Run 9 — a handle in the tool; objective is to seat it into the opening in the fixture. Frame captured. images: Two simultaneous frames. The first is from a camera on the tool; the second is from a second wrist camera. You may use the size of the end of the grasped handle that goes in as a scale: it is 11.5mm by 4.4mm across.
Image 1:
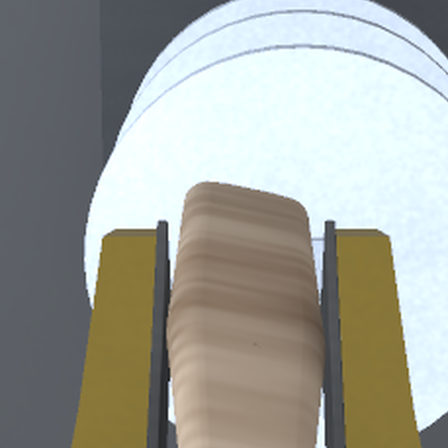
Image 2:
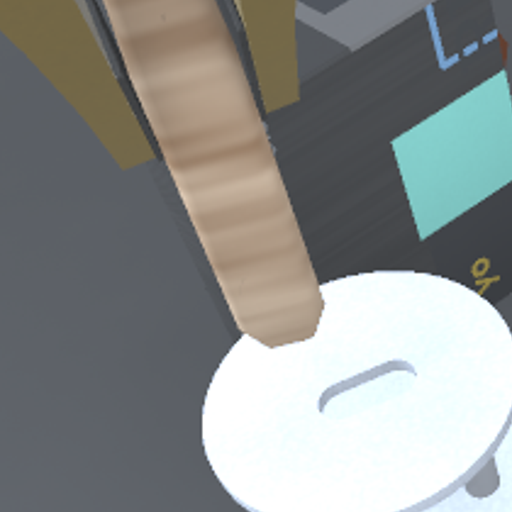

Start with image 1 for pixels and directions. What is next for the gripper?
Roll the handle 12 degrees counterclockwise, as seen from its rear end. Shift the handle 6.7 mm right and 8.2 mm to the far side. Then guide it straight in.

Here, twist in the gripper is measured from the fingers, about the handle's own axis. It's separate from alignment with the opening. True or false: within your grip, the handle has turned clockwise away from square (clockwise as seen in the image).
True

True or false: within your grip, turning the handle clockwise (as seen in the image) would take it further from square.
True
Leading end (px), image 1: (246, 201)
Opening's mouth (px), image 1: (314, 269)
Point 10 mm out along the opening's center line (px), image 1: (315, 304)
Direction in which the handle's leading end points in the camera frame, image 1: [0.00, -0.20, 0.98]
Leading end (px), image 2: (290, 337)
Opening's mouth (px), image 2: (366, 389)
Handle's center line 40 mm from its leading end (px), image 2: (178, 51)
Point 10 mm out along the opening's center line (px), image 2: (346, 335)
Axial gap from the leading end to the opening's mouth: 5.6 mm
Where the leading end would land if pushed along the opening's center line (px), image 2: (303, 366)
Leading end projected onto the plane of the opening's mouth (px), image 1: (248, 184)

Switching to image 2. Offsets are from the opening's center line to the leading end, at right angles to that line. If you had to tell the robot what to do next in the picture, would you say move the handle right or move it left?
I'd say move it right.

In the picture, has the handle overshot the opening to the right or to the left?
It has overshot to the left.
